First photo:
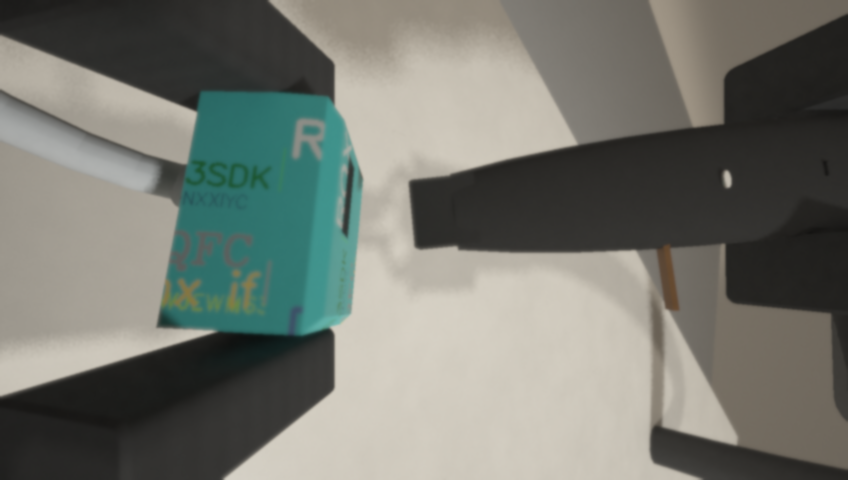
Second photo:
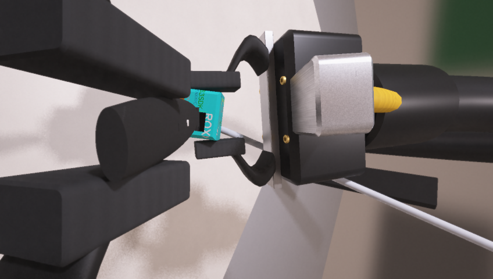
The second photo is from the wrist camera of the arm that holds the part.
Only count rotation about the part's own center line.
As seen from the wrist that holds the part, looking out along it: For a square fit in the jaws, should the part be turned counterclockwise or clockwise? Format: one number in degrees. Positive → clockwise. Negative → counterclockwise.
+1

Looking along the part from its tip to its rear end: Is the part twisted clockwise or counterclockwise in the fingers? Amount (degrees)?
clockwise, 1°

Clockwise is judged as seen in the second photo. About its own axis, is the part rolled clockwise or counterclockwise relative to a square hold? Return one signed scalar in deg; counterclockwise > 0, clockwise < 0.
+1
